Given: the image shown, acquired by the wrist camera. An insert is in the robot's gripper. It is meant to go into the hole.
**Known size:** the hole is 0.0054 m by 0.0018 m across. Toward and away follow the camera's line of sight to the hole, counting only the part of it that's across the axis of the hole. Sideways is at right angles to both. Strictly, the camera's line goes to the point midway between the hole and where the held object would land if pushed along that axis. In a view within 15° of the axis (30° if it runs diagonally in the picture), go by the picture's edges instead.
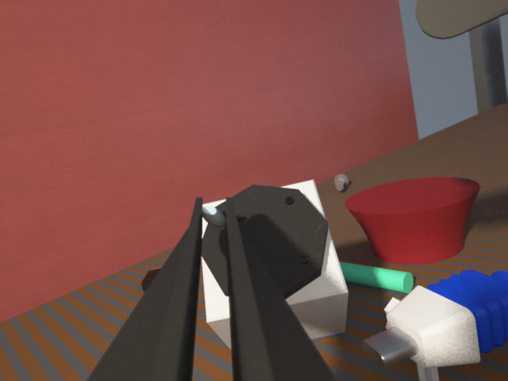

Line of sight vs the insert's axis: 15 deg
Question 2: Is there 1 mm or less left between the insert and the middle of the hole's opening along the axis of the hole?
No
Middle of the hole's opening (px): (240, 218)
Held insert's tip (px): (220, 226)
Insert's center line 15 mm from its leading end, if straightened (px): (211, 207)
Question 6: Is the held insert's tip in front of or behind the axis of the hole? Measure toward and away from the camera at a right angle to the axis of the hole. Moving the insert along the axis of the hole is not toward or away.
In front
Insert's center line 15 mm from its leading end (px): (214, 218)
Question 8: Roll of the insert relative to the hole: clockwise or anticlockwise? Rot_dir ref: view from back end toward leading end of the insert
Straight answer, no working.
Clockwise
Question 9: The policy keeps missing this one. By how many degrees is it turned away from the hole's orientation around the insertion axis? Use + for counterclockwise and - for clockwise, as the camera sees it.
-31°
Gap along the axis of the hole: 0.95 cm
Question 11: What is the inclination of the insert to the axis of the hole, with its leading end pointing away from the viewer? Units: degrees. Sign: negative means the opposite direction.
+19
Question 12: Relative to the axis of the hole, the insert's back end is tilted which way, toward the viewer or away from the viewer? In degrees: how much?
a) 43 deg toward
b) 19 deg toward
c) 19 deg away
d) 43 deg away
b
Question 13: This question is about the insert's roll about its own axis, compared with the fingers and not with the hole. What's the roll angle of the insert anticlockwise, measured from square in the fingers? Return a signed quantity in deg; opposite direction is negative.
-21
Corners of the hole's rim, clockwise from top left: (234, 218), (246, 215), (247, 219), (235, 221)
